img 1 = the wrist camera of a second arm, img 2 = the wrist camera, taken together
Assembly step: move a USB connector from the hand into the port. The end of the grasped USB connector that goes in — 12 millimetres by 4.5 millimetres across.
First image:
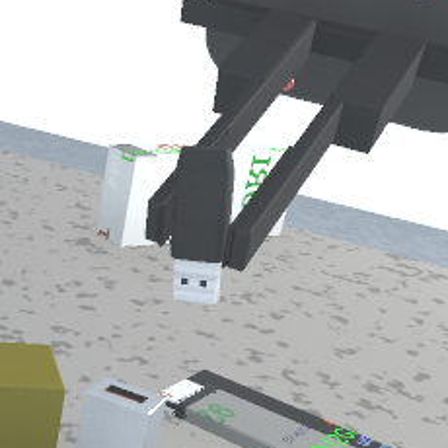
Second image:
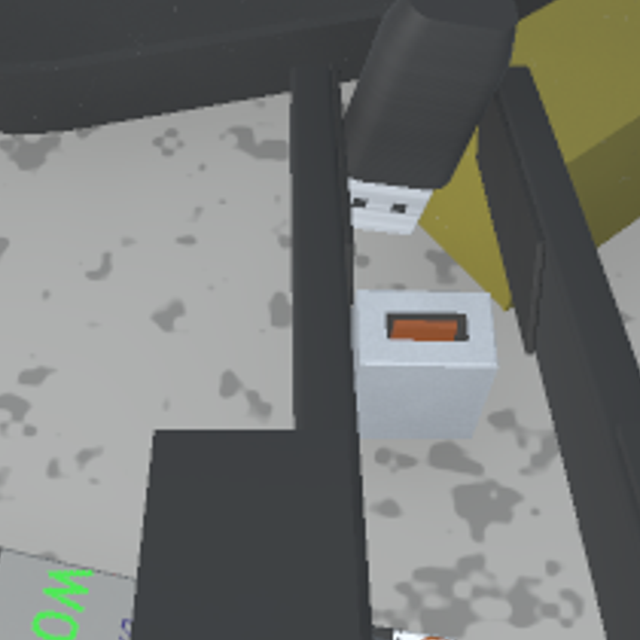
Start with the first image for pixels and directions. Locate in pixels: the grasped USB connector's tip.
(195, 300)

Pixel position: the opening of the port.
(126, 394)

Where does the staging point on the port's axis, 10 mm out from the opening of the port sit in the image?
(132, 364)

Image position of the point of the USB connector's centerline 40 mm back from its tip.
(206, 151)

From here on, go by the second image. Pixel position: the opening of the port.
(427, 326)

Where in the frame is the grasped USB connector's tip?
(366, 217)

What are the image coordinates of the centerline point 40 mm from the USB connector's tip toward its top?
(460, 9)

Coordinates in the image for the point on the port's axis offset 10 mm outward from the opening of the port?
(437, 290)

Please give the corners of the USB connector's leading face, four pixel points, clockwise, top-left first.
(322, 197), (409, 209), (411, 236), (322, 225)

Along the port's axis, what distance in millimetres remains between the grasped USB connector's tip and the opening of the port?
33 mm

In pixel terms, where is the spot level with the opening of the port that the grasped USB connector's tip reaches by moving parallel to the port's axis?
(341, 347)

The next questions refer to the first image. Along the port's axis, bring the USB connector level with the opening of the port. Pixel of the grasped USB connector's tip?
(171, 403)

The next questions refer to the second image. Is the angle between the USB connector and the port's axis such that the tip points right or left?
left

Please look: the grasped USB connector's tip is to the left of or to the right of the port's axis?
left

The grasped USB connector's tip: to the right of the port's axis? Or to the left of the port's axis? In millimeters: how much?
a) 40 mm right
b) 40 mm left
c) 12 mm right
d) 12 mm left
d

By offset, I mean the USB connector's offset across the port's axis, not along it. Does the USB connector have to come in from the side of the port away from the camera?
No

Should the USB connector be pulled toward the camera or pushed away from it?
pushed
